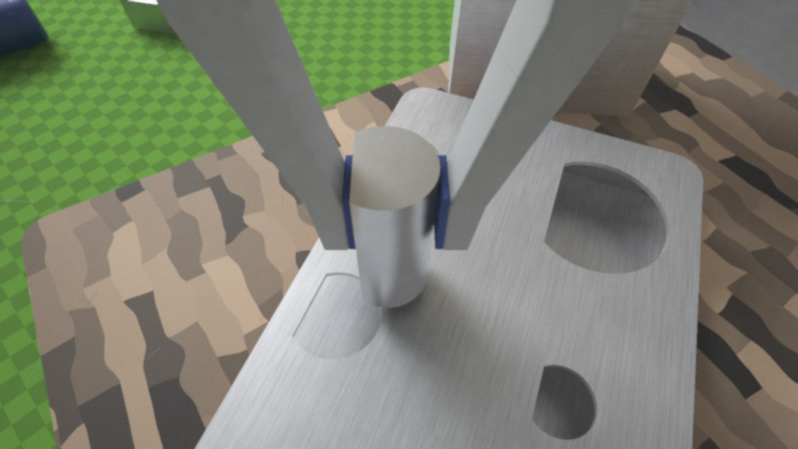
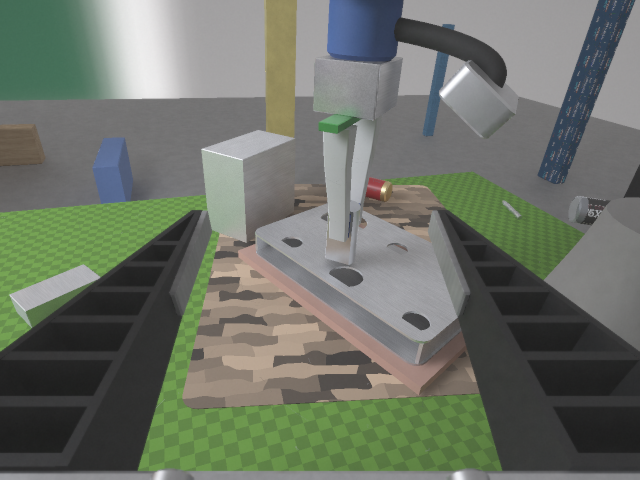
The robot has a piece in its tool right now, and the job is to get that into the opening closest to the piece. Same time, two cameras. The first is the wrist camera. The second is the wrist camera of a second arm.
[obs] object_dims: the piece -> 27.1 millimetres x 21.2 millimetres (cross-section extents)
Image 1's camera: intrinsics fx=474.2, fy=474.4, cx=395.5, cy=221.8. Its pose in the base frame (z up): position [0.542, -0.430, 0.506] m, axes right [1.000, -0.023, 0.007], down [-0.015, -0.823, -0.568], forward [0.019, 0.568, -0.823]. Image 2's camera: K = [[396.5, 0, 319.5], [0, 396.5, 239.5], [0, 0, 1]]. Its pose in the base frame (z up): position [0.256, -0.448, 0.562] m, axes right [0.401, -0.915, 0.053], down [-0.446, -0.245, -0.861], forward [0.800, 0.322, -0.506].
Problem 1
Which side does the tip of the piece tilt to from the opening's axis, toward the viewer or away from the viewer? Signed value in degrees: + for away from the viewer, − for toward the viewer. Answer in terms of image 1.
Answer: 0

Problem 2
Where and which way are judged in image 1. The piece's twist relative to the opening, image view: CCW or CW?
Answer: CCW

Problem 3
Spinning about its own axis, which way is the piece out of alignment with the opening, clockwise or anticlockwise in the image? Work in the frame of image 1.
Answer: It's out anticlockwise.

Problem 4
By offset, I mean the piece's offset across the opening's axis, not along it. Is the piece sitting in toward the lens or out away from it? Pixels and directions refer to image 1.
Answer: out

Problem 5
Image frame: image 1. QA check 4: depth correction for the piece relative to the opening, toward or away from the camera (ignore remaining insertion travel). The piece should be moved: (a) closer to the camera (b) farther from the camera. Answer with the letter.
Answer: a

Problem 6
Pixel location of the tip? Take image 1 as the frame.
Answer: (387, 270)

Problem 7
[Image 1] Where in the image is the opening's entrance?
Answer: (335, 313)

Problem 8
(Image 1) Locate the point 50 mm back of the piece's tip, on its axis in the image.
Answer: (384, 170)

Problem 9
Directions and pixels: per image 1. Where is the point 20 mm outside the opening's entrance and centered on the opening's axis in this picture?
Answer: (328, 285)

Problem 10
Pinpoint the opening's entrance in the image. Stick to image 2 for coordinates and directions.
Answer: (346, 276)

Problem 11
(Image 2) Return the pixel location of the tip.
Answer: (340, 257)

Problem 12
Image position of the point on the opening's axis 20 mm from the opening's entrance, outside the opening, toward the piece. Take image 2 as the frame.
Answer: (348, 256)

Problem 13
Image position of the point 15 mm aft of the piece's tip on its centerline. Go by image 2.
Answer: (341, 243)

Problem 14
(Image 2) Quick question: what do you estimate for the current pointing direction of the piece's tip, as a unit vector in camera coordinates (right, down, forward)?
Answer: [-0.05, 0.86, 0.51]

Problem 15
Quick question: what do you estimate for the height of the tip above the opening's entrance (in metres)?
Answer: 0.006 m

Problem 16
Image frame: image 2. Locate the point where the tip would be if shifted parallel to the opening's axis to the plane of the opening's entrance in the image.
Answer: (339, 262)

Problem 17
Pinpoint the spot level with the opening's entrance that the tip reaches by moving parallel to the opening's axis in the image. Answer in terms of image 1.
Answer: (387, 278)

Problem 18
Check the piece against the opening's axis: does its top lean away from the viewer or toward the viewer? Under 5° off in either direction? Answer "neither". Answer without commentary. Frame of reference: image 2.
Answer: neither
